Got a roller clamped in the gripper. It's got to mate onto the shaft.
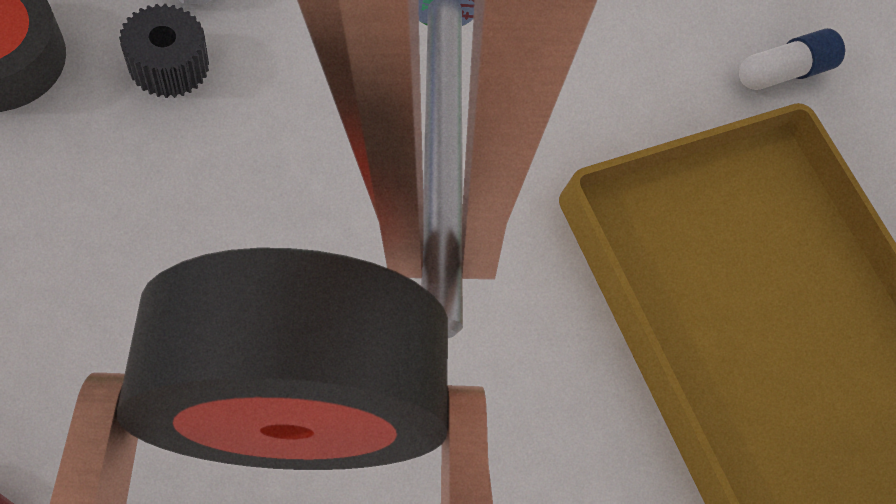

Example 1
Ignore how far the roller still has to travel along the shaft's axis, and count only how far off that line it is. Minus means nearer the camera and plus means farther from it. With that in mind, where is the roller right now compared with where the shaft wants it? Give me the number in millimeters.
-5.7 mm
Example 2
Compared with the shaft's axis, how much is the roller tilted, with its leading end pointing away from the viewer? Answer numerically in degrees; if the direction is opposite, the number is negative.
0.0
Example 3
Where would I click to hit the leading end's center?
[299, 316]
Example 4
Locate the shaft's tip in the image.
[441, 333]
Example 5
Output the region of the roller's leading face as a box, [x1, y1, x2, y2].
[142, 244, 448, 368]
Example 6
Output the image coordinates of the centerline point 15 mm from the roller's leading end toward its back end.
[288, 422]
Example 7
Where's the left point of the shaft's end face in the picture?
[427, 332]
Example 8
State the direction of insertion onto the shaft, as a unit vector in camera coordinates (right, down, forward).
[0.00, -0.88, 0.48]
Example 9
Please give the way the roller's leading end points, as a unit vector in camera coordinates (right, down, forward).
[0.00, -0.88, 0.48]
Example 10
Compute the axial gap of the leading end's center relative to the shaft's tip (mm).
0.8 mm
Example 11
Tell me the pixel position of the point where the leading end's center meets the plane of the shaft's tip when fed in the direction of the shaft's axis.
[299, 311]
